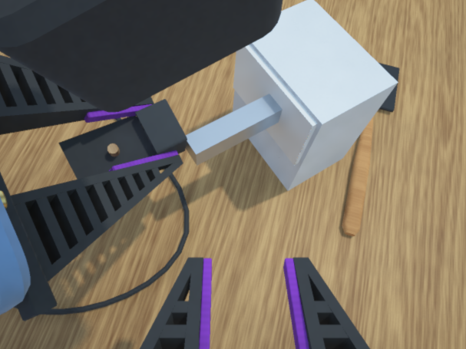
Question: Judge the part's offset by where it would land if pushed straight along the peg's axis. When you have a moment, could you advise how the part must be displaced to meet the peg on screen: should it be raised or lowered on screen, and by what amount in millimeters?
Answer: Lowered, 13.0 mm
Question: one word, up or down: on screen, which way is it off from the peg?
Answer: up
